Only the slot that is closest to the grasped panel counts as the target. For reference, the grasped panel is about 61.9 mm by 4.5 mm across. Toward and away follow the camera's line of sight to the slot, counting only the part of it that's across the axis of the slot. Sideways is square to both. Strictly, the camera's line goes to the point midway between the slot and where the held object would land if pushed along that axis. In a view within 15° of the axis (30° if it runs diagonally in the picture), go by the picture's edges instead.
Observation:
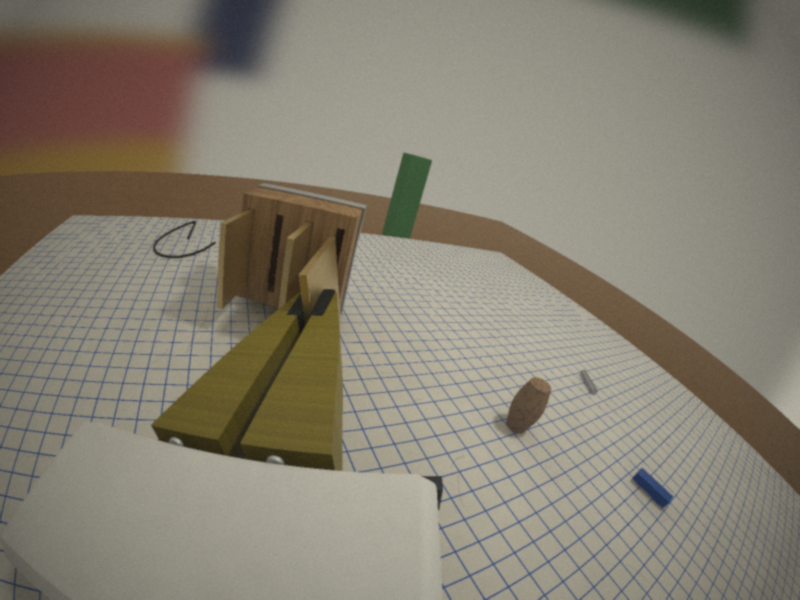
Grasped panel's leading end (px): [334, 278]
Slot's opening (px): [332, 269]
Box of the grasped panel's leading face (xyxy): [329, 237, 340, 316]
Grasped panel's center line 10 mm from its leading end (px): [332, 284]
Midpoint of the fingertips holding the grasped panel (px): [320, 303]
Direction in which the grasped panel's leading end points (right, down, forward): [0.02, -0.43, 0.90]
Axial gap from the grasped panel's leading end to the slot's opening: 7 mm
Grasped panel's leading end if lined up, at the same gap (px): [330, 272]
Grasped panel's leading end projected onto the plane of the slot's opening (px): [336, 275]
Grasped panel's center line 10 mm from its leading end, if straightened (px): [332, 284]
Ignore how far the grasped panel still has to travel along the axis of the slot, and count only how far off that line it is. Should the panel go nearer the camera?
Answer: Yes
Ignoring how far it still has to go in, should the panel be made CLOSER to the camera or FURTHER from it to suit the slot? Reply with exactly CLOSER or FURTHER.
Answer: CLOSER
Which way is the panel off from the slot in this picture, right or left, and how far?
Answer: Right, 5 mm
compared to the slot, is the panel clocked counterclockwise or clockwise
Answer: counterclockwise
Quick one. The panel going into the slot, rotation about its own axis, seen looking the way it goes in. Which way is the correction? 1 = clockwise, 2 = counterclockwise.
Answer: 1
